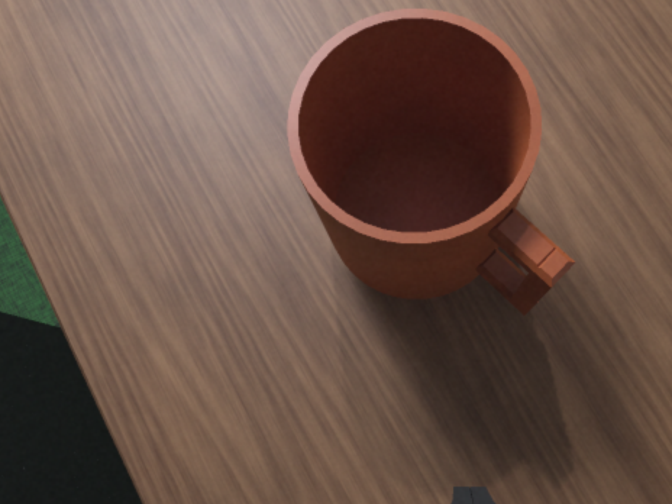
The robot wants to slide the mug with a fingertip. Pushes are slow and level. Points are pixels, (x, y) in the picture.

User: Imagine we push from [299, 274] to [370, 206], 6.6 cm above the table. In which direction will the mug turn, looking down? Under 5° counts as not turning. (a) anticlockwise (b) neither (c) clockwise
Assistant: b
